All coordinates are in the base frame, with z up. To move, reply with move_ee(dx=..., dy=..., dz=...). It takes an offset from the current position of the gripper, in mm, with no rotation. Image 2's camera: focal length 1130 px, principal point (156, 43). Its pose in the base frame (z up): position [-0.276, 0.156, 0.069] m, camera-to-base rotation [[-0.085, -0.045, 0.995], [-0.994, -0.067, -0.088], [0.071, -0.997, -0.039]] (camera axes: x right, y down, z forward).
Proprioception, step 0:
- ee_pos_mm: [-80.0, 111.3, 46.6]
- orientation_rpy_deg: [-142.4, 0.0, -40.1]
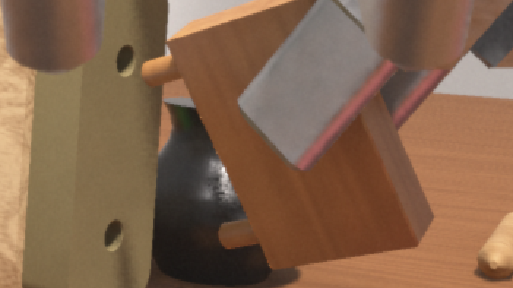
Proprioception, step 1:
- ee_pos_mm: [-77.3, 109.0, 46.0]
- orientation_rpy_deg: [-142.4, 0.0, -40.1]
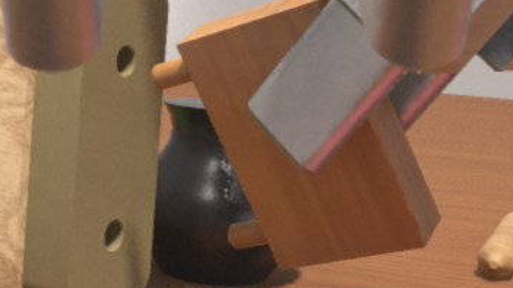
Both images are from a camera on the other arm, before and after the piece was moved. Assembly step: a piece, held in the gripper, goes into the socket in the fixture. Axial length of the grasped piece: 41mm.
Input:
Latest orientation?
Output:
[-142.4, 0.0, -40.1]

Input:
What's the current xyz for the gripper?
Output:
[-77.3, 109.0, 46.0]

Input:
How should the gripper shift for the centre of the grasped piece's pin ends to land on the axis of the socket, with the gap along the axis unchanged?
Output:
move_ee(dx=-1.9, dy=1.6, dz=-0.1)
